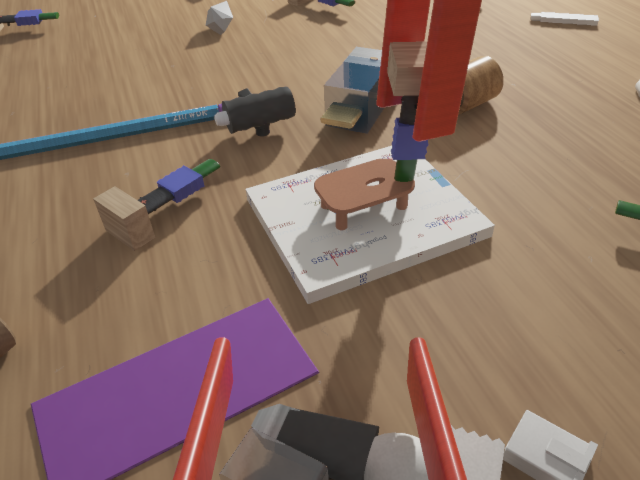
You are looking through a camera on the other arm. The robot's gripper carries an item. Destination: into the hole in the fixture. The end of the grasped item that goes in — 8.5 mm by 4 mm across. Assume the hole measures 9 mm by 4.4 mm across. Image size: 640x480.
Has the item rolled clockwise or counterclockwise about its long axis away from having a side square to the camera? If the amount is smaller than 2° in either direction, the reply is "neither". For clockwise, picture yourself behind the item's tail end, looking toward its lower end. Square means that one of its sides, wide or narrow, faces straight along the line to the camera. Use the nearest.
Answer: Counterclockwise

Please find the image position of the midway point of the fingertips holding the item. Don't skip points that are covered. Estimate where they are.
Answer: [413, 118]

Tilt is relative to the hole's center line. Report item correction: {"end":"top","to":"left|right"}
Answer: {"end":"top","to":"left"}

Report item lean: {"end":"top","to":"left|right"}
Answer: {"end":"top","to":"right"}

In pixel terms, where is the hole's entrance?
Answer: [375, 181]

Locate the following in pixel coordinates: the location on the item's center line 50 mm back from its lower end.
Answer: [421, 69]

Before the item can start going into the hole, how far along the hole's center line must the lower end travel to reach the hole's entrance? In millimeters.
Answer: 0.4 mm

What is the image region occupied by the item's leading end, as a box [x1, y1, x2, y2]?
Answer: [394, 176, 413, 182]

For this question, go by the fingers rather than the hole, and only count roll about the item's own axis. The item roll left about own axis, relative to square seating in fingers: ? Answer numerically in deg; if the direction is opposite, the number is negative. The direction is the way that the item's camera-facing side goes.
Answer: 21

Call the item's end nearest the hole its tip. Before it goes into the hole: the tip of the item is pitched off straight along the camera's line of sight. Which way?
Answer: Away from the lens

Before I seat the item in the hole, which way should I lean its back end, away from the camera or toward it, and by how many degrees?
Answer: Away from the camera, by 3 degrees.

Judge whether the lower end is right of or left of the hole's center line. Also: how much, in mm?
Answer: Right, 11.8 mm

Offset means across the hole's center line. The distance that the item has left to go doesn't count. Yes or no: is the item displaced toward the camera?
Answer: No

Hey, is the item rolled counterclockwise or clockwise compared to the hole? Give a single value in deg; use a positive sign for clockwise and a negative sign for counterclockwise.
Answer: 21

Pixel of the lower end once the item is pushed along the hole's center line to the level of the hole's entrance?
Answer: [403, 179]

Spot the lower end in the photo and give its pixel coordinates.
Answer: [404, 179]
